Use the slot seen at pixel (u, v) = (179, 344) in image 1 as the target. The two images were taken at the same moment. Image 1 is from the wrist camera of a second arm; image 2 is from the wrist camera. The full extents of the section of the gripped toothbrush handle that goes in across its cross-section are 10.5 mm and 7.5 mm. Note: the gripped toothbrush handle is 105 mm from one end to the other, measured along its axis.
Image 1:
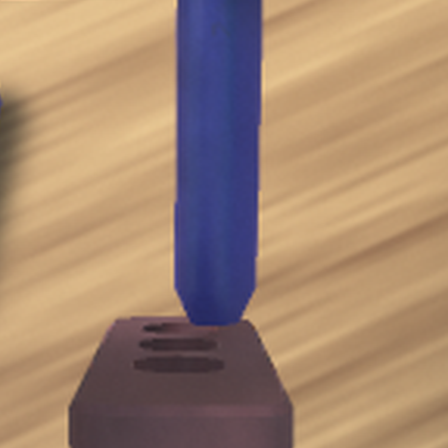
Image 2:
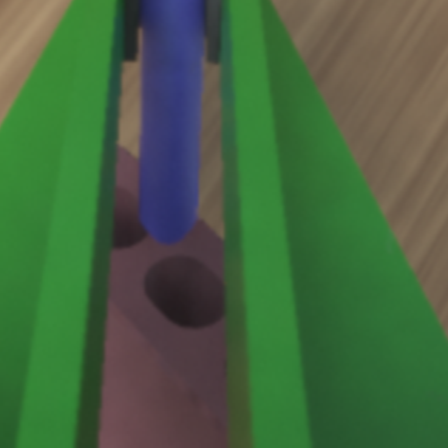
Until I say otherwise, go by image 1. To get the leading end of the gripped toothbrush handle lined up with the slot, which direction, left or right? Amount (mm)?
Left, 4.0 mm
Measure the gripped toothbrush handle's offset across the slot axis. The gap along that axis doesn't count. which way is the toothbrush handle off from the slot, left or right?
right
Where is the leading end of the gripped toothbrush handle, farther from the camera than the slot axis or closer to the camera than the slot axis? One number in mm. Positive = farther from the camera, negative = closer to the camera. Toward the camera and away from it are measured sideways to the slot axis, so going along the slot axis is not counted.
8.9
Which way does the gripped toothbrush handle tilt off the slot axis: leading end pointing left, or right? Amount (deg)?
Left, 0.1°
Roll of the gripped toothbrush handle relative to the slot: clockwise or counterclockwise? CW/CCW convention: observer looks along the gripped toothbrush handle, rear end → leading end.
Clockwise
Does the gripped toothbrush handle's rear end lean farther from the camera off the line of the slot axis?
No
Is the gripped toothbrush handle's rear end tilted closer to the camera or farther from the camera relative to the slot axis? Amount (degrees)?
Closer, 2.9°
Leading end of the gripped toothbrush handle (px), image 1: (215, 322)
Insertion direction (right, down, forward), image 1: [0.00, 0.98, 0.21]
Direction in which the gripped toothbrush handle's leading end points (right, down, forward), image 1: [-0.01, 0.97, 0.26]
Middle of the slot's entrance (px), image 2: (186, 290)
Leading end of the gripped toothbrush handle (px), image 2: (168, 225)
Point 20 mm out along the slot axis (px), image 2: (184, 174)
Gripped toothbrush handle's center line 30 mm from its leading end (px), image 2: (171, 53)
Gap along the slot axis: 1.5 mm
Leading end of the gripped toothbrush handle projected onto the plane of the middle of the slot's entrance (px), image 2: (168, 233)
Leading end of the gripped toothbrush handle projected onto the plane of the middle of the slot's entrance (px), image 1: (215, 335)
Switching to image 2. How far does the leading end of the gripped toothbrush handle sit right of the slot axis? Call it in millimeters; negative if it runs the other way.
-2.1
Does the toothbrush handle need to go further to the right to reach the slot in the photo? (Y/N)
Y
